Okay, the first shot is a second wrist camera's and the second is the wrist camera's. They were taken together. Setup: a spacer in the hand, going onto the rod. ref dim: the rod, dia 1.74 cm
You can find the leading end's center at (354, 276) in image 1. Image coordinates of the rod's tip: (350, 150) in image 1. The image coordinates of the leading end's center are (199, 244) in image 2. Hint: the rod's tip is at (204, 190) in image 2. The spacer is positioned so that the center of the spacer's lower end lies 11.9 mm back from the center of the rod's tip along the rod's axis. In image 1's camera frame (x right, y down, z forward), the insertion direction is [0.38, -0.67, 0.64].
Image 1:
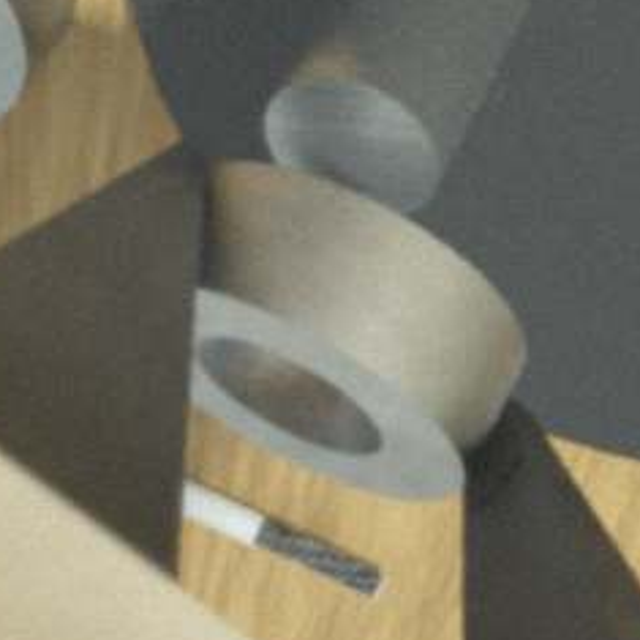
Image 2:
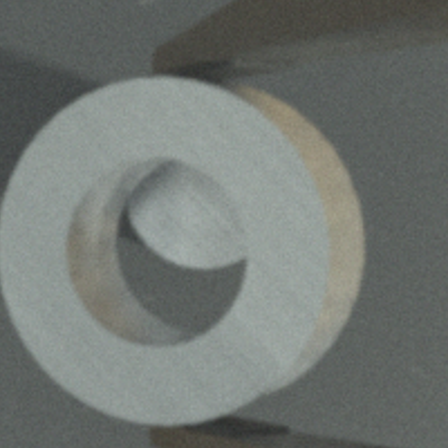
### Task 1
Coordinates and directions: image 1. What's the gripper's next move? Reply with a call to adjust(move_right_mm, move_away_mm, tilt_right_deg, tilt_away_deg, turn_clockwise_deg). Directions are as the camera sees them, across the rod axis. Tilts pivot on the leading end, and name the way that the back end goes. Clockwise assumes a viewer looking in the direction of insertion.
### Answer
adjust(-5.8, -1.5, 1, -17, 0)
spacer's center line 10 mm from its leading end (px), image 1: (303, 368)
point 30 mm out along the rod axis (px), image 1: (220, 381)
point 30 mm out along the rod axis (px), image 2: (191, 179)
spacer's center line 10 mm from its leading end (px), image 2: (165, 250)
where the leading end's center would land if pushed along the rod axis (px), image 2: (203, 244)
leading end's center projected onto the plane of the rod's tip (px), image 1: (400, 189)
